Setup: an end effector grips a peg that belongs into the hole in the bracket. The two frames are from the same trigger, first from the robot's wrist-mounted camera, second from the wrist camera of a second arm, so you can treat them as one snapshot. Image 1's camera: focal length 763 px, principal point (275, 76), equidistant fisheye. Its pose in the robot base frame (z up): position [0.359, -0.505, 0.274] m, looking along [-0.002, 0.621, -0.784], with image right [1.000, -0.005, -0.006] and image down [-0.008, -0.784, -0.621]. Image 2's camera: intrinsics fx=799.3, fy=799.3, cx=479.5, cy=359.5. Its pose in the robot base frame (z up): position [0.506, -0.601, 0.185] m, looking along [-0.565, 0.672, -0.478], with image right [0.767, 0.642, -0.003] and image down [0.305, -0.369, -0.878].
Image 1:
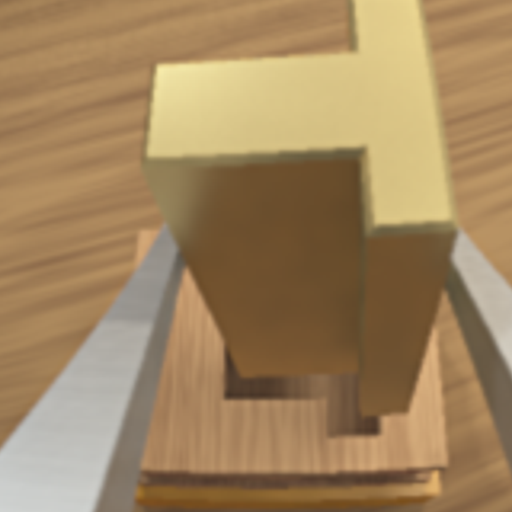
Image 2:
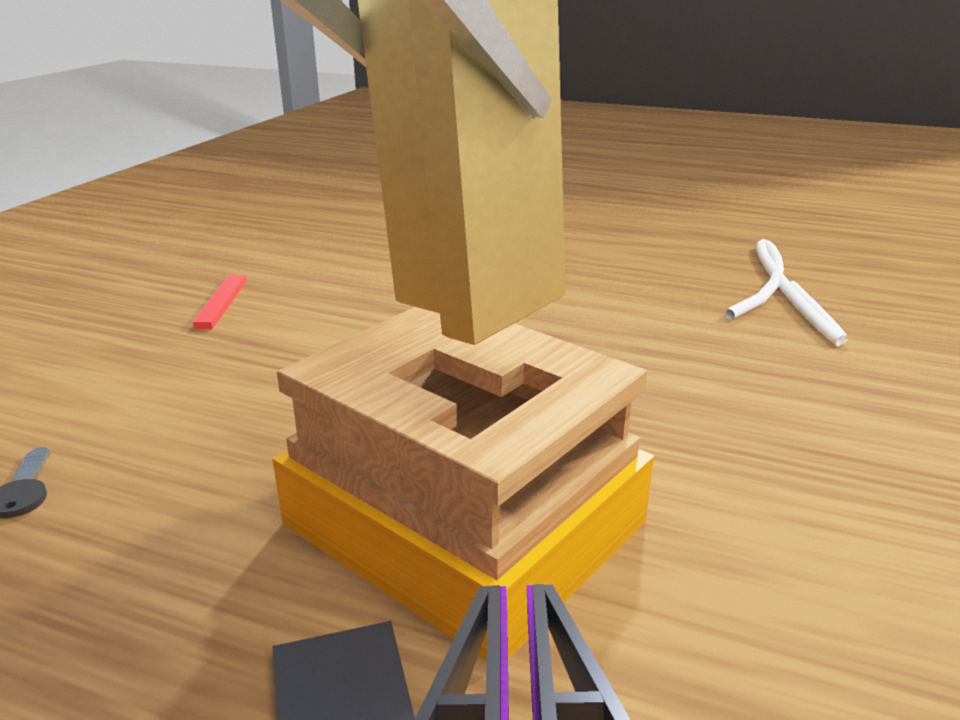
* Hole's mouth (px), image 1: (301, 363)
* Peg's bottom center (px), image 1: (322, 342)
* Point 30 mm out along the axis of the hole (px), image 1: (303, 329)
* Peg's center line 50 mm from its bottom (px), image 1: (311, 262)
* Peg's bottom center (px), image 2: (467, 306)
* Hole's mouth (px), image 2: (462, 382)
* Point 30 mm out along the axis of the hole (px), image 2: (461, 292)
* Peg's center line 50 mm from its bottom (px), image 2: (451, 127)
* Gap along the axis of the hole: 27.8 mm
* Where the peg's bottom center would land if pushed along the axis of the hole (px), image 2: (468, 390)
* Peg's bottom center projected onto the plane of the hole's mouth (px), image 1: (317, 372)
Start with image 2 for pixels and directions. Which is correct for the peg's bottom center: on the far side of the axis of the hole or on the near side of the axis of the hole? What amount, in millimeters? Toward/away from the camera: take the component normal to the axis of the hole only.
Near side, 5.1 mm
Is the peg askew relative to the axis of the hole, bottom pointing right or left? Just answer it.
Right
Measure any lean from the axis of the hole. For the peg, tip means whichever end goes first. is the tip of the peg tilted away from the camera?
no
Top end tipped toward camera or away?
away
